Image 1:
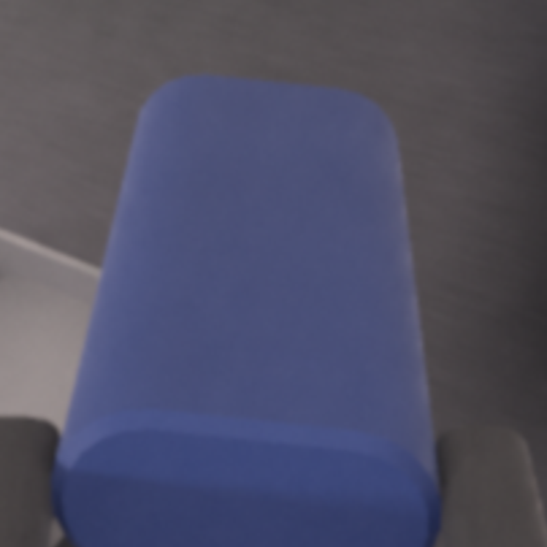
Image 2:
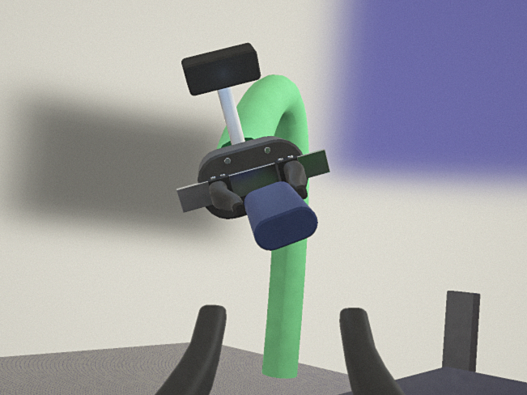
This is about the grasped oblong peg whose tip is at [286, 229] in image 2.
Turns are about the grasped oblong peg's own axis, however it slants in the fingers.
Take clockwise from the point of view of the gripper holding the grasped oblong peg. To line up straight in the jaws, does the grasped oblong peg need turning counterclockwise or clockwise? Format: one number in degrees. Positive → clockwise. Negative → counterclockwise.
-5
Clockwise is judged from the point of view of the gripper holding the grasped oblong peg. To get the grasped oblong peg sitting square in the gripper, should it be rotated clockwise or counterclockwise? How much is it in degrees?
counterclockwise, 5°
